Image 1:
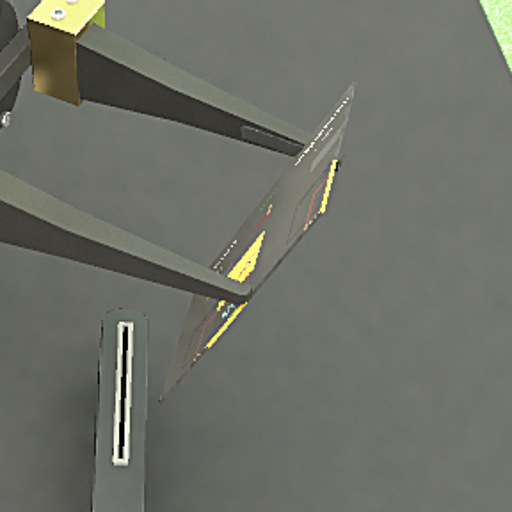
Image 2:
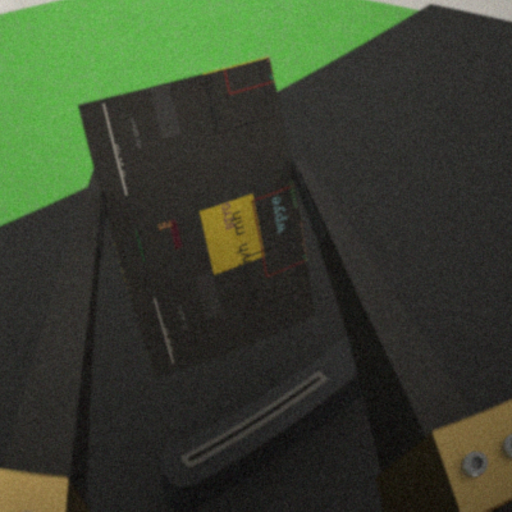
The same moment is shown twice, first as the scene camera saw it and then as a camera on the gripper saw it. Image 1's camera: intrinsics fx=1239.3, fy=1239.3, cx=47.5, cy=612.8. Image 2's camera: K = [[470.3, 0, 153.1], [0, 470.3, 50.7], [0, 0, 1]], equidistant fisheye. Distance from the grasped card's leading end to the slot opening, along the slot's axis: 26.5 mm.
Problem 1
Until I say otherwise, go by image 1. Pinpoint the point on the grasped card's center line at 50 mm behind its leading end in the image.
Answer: (264, 236)

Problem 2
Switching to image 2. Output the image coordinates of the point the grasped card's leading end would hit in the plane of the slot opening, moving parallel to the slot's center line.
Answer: (233, 388)

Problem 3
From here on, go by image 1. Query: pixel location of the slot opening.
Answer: (123, 390)

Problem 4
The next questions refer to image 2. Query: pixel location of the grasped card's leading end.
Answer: (238, 348)

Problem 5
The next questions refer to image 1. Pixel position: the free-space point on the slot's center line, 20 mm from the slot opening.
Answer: (127, 351)

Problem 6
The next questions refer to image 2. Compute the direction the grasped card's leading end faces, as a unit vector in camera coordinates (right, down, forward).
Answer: [0.23, 0.97, 0.00]

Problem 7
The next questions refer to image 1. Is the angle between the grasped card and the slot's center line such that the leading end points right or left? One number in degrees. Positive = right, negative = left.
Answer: -22

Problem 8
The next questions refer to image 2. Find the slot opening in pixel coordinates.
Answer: (259, 418)

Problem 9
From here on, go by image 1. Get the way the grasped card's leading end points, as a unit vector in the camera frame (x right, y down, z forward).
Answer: [-0.39, 0.40, 0.83]

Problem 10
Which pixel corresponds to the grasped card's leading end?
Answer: (179, 341)

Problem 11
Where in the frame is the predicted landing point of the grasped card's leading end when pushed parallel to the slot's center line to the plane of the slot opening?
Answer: (170, 393)

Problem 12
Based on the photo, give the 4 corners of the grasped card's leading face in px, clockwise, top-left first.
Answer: (195, 285), (198, 287), (161, 401), (159, 399)

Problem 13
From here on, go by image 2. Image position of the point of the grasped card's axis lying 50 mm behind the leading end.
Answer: (207, 207)

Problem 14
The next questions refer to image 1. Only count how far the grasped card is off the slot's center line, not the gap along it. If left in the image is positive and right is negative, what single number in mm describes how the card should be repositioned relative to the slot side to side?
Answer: +16 mm

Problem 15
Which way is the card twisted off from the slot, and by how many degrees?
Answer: Clockwise, 14°

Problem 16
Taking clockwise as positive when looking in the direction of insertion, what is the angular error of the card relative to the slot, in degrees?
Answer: 14°

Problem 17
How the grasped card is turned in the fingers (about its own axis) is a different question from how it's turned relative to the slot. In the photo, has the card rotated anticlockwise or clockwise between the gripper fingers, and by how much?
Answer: It has rotated 12° anticlockwise between the fingers.

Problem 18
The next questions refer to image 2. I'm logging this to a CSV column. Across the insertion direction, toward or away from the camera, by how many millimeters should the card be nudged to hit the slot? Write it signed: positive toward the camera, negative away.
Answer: 11

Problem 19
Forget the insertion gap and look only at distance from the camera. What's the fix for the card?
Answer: Move it toward the camera.

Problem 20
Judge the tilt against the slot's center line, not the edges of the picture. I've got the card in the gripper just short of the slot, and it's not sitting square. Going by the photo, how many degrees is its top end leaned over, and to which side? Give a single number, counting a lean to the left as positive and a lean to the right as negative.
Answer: 16°

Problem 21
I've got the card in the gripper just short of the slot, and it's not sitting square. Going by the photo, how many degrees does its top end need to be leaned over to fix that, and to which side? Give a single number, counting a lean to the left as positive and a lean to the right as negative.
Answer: -16°

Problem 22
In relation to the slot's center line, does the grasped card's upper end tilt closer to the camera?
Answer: no

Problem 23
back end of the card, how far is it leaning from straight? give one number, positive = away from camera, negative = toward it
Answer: +16°
